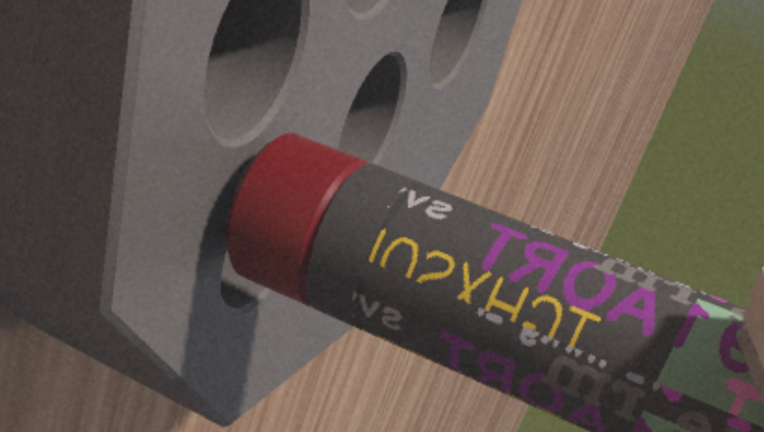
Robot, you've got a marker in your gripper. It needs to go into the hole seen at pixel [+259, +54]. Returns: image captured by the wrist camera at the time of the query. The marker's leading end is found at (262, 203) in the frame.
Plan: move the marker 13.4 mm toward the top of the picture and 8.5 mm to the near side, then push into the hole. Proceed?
Yes. It's already straight, so go ahead.
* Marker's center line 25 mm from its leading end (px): (472, 291)
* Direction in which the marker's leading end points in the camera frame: [-0.86, -0.42, 0.28]
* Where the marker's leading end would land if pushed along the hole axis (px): (245, 195)
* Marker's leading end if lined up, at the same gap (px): (278, 62)
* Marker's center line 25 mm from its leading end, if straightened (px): (470, 299)
